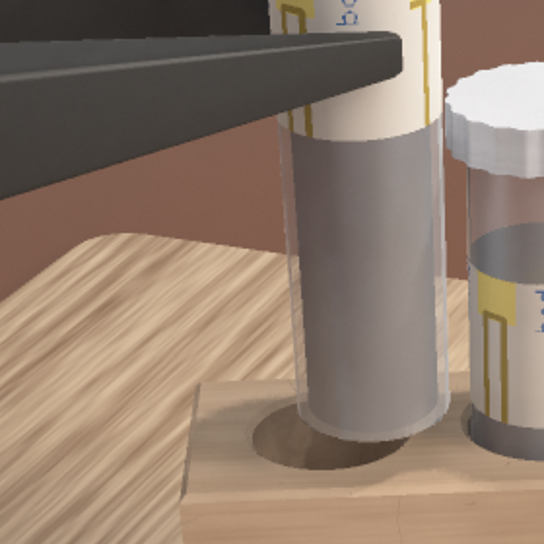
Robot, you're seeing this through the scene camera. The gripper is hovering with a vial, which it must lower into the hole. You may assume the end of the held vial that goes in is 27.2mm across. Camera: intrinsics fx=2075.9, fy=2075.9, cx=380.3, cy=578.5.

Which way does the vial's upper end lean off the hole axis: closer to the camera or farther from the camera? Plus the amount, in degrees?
0°
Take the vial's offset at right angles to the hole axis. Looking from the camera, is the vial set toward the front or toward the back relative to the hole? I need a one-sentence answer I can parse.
It is set toward the front.
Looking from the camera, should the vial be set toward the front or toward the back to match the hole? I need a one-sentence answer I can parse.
It should be set toward the back.
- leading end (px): [373, 408]
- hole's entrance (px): [329, 428]
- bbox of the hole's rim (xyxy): [252, 392, 406, 466]
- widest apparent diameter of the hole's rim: 155 px
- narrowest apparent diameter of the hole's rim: 74 px
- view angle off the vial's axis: 62°
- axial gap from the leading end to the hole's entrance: 8.3 mm
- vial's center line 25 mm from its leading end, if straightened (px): [367, 280]
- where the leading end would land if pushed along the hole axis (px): [375, 449]
